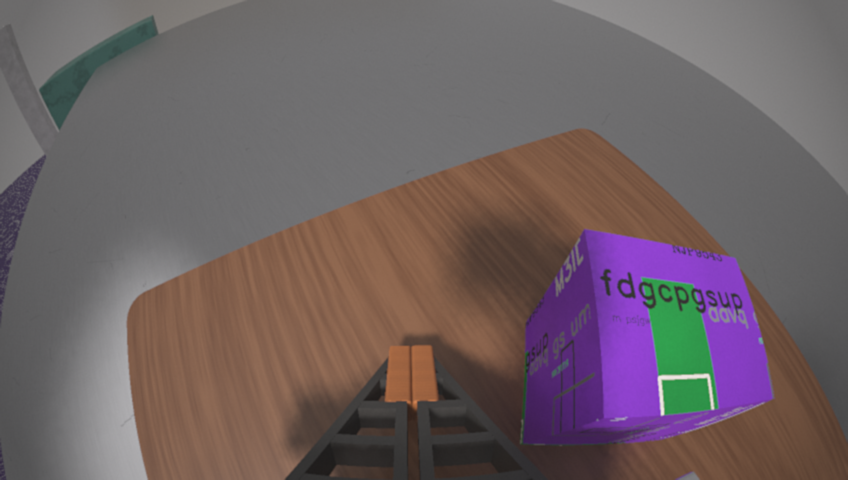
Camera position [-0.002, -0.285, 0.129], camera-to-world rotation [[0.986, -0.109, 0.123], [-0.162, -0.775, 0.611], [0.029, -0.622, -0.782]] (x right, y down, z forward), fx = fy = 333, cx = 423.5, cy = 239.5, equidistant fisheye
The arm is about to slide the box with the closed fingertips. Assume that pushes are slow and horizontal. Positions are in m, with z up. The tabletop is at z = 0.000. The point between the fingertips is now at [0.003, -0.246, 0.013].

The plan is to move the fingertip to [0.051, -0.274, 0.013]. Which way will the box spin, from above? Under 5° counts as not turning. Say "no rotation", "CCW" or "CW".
CCW
